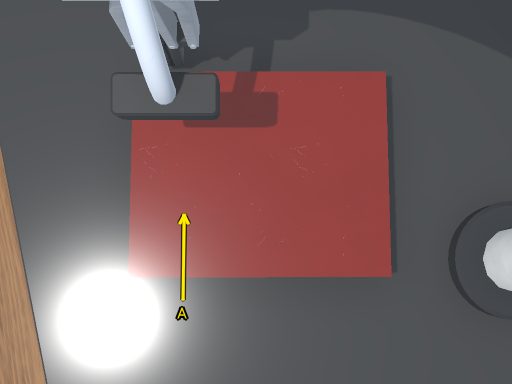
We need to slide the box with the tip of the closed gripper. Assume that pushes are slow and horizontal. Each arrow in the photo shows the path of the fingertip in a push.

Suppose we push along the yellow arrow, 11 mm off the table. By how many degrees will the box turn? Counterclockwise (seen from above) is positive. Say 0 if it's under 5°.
-17
